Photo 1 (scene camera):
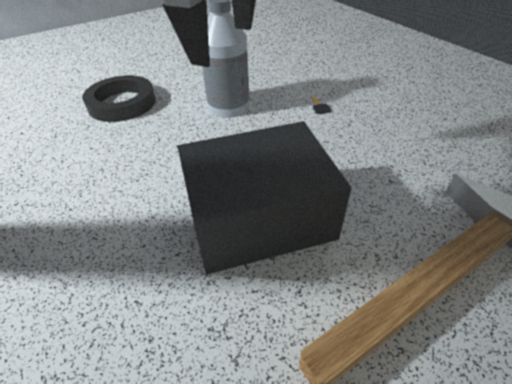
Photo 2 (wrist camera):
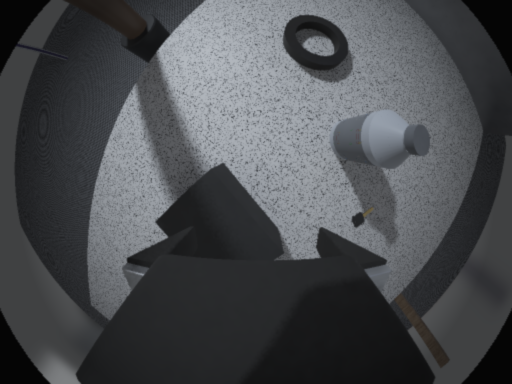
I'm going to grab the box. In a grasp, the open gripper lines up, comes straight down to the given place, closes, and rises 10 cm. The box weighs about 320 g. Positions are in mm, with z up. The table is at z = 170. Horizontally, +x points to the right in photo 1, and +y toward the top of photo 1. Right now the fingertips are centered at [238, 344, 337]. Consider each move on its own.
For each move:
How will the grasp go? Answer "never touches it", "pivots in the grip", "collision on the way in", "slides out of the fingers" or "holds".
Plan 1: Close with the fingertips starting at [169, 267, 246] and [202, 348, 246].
slides out of the fingers
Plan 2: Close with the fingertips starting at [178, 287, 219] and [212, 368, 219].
slides out of the fingers
